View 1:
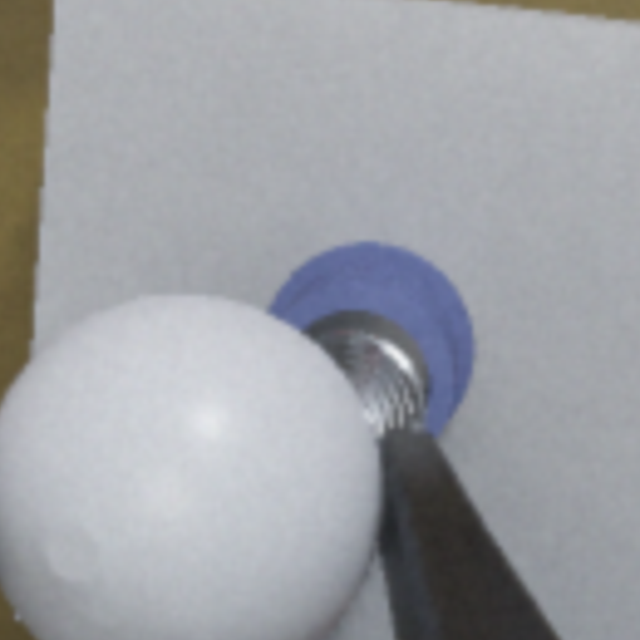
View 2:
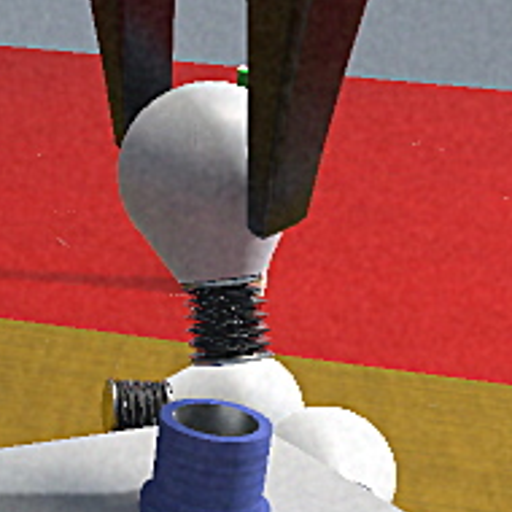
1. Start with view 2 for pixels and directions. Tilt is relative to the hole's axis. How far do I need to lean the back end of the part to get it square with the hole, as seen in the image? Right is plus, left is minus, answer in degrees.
14°
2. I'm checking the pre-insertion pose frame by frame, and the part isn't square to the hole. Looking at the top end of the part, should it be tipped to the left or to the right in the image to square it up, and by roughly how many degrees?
To the right, about 14°
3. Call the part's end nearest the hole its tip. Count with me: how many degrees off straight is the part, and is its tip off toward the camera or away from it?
14 degrees, toward the camera.
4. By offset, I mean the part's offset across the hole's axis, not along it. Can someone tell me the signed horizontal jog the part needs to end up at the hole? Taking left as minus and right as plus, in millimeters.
-1.5 mm
